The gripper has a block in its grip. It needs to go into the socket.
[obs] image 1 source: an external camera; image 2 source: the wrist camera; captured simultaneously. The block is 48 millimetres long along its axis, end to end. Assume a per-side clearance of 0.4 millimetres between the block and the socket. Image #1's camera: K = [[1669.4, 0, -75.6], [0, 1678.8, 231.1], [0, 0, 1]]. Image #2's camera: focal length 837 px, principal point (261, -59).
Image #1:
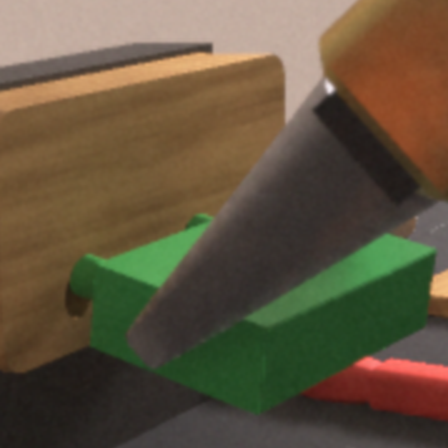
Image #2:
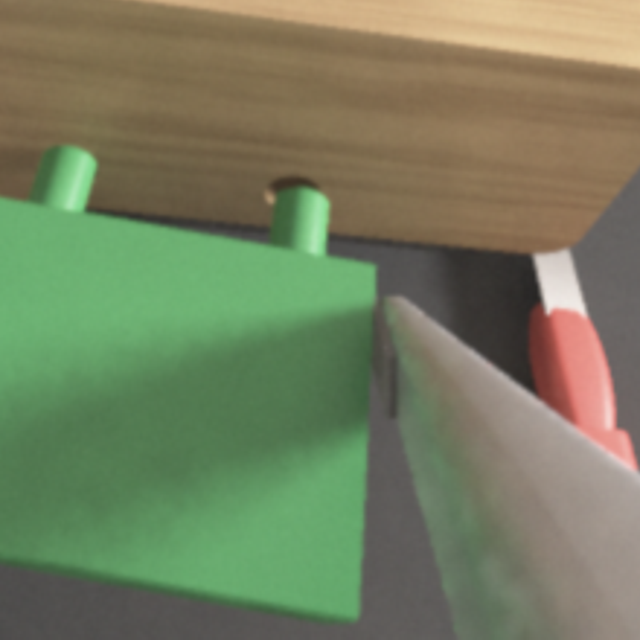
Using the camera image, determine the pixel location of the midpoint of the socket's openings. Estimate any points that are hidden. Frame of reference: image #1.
(127, 277)
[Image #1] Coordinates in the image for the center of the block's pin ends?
(139, 252)
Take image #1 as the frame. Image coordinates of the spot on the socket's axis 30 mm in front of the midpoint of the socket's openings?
(265, 293)
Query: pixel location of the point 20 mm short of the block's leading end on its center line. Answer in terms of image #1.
(223, 282)
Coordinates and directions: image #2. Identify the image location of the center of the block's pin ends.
(186, 176)
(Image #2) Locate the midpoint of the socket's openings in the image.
(182, 180)
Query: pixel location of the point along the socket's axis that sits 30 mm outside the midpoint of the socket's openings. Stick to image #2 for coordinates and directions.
(165, 384)
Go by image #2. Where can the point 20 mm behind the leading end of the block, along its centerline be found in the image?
(156, 317)
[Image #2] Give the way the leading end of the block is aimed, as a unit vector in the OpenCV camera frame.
[0.14, -0.75, 0.65]
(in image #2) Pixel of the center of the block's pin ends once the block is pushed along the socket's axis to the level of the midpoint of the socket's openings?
(187, 160)
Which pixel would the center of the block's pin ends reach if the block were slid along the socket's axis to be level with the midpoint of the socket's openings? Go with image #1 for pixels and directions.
(126, 250)
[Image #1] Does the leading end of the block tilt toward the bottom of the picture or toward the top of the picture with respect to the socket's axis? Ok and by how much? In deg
up, 11.5°
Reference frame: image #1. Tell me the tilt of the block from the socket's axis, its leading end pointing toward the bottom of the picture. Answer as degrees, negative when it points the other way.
-11.5
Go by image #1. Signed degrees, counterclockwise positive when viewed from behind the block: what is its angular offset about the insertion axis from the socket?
+4.0
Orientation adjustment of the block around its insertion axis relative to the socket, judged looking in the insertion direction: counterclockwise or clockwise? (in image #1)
clockwise
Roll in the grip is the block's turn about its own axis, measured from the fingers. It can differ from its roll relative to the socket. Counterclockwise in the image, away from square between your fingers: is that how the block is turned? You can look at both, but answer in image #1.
No
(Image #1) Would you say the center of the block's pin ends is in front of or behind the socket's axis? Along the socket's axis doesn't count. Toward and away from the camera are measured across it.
in front
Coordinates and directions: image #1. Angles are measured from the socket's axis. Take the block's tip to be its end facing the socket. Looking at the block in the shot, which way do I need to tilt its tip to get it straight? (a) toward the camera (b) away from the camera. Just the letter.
a
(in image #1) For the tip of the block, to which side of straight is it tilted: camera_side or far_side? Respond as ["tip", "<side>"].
["tip", "far_side"]
